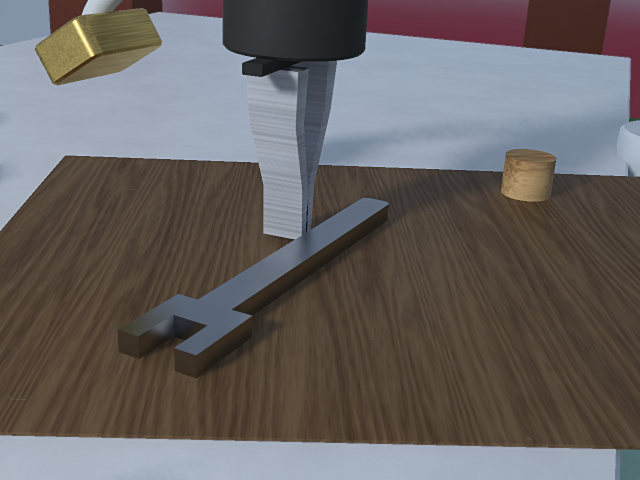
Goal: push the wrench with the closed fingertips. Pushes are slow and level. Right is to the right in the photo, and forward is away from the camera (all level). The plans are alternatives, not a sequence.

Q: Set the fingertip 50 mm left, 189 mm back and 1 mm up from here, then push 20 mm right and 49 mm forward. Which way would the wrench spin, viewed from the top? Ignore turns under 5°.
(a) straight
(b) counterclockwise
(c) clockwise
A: a

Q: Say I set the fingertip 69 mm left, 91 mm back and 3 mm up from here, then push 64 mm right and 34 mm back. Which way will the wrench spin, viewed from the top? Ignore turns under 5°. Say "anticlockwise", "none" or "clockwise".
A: anticlockwise

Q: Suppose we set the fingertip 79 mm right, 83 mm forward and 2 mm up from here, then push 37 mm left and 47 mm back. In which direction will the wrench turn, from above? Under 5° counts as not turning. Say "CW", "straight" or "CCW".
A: straight

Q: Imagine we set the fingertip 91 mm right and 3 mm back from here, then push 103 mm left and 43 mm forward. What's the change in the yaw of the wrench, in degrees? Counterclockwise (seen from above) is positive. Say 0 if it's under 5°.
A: 31

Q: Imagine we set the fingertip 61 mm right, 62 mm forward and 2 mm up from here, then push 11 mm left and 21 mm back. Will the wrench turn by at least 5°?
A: No.

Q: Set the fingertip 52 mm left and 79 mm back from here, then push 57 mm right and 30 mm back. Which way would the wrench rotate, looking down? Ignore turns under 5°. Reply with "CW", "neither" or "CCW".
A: CCW

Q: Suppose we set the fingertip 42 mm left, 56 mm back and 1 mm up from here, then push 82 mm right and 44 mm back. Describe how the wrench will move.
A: It slides, and turns counterclockwise by about 35° (seen from above).

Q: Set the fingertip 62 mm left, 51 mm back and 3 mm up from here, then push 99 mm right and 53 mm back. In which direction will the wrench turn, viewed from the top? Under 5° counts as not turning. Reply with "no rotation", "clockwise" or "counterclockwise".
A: counterclockwise

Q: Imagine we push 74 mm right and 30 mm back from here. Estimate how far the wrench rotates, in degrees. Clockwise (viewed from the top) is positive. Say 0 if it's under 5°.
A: 33

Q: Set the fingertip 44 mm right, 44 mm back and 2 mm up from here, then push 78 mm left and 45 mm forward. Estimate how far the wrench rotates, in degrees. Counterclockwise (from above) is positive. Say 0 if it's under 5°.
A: 38

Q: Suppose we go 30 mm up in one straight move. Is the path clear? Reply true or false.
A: true

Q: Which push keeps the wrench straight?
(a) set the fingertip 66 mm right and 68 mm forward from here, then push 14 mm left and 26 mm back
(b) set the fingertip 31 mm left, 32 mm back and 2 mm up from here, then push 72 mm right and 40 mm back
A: (a)
